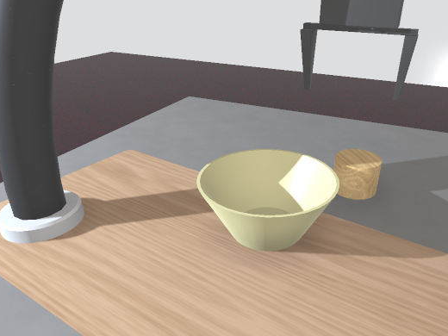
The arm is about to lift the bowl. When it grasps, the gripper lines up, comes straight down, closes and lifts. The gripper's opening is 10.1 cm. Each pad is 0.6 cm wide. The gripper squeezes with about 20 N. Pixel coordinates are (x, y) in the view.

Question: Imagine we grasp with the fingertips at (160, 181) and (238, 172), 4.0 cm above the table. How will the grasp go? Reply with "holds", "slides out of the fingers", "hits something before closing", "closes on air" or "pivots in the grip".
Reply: hits something before closing
